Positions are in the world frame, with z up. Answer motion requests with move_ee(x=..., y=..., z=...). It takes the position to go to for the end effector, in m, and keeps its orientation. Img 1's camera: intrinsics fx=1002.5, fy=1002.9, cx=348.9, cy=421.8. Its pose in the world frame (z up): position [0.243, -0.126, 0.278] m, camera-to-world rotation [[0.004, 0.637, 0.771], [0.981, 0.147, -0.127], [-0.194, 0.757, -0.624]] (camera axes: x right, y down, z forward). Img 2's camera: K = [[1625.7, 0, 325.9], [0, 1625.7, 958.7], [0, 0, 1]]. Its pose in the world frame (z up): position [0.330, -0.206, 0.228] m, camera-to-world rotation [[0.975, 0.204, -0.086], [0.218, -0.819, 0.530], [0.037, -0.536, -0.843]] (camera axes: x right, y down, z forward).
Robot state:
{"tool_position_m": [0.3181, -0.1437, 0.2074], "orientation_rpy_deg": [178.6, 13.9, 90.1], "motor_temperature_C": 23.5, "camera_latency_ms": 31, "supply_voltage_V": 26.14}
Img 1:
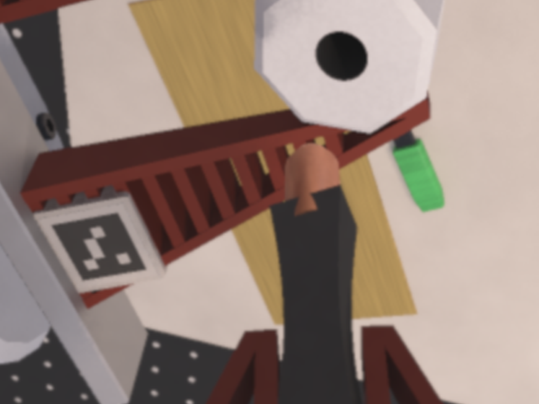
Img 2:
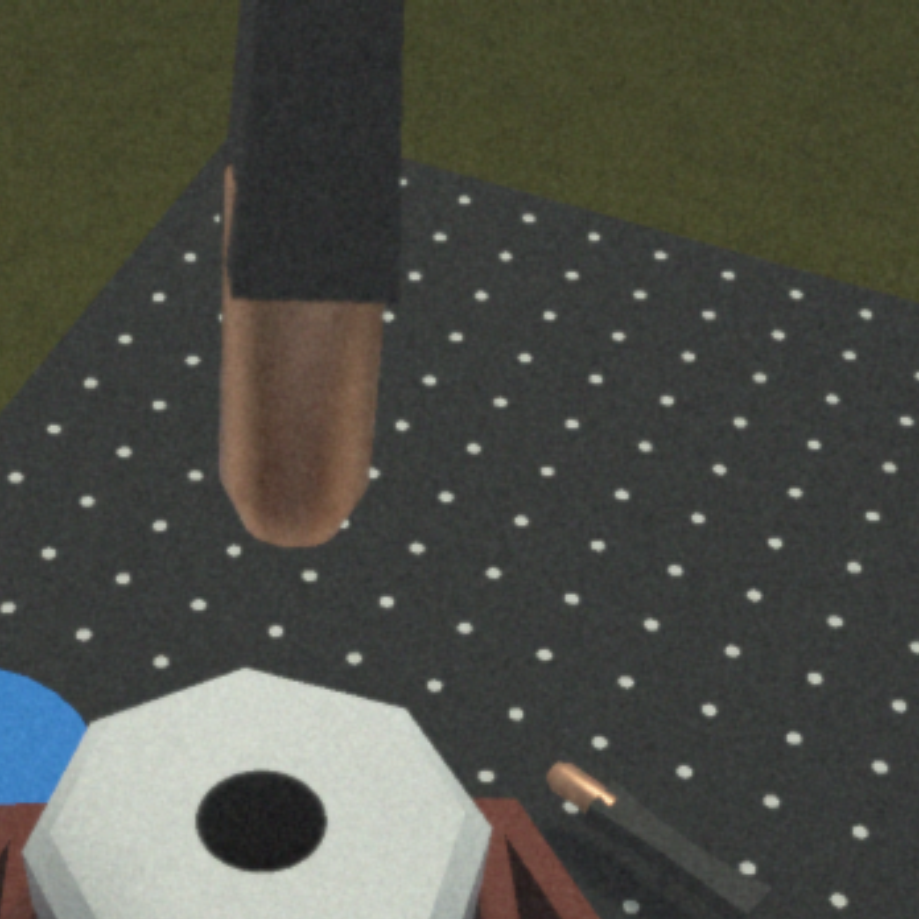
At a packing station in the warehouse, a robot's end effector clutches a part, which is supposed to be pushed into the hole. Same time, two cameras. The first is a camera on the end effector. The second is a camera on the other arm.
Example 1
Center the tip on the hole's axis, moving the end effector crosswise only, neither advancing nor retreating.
move_ee(x=0.3167, y=-0.1437, z=0.2074)
